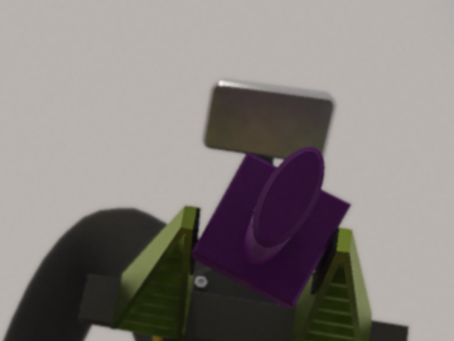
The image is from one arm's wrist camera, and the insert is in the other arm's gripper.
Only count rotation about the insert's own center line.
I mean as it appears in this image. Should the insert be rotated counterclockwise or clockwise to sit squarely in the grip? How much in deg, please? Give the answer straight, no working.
Counterclockwise, 19 deg
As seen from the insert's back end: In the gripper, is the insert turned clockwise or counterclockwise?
Counterclockwise
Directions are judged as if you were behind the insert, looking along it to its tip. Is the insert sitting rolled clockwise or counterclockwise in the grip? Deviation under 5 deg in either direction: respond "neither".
Counterclockwise
